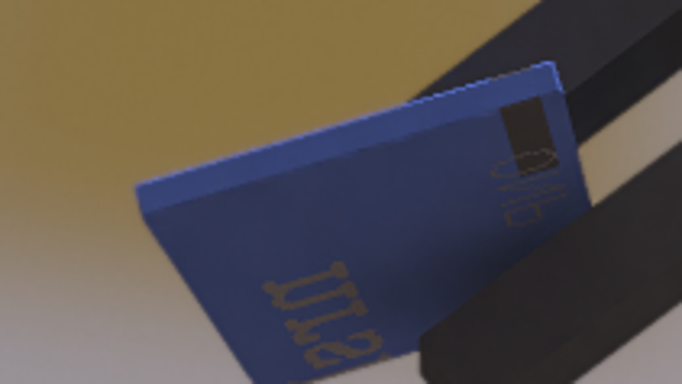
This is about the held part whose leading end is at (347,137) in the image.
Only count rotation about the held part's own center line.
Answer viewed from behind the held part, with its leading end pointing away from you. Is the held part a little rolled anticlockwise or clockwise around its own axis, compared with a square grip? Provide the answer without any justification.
anticlockwise
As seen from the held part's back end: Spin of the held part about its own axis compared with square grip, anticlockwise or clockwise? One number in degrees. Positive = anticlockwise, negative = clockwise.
19
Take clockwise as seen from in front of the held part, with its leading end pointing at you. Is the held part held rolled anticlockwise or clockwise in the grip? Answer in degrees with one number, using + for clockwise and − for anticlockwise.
19
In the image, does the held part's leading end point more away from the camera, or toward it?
toward
